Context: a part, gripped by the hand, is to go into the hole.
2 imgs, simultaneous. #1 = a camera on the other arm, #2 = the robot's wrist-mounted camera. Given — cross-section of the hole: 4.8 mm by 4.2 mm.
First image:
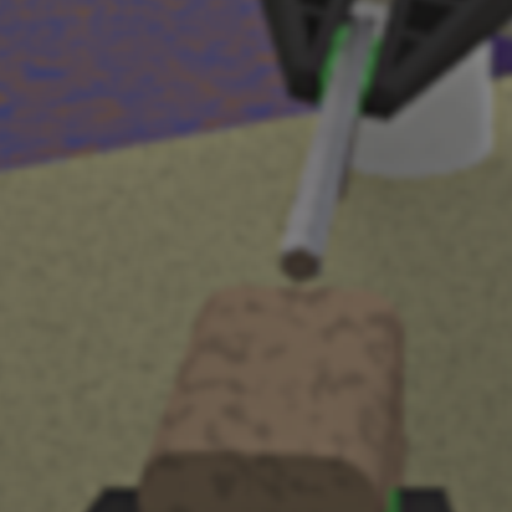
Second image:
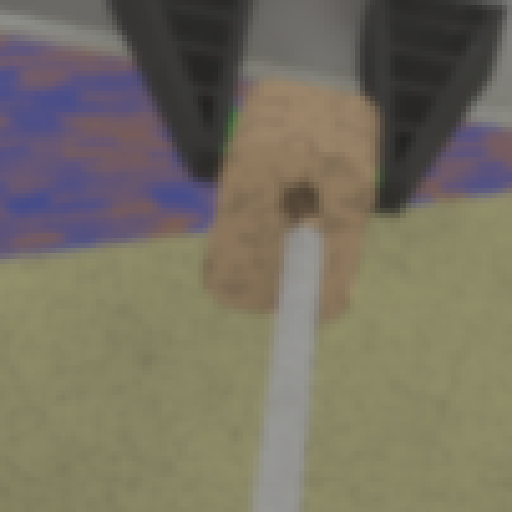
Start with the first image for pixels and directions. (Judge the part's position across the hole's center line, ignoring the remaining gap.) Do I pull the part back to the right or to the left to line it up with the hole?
right
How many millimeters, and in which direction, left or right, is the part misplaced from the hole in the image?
1 mm, left
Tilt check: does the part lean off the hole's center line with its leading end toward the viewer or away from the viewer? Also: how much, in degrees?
8° toward
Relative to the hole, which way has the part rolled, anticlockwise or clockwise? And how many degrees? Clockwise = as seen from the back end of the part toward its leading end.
Hard to tell from this view: probably between 8° clockwise and 21° anticlockwise. I'd look again from closer, or from another side.
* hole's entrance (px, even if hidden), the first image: (294, 353)
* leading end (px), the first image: (299, 264)
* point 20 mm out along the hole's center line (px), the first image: (328, 218)
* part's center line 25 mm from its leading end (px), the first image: (328, 154)
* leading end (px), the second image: (305, 241)
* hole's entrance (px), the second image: (299, 204)
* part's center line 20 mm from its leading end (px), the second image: (292, 368)
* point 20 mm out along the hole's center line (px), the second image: (283, 290)
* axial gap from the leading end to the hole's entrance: 11 mm
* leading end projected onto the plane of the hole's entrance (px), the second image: (313, 197)
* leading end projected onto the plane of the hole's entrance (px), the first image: (278, 342)
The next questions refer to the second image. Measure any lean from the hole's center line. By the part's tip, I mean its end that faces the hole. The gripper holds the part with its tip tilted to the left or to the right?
The tip is tilted to the left.
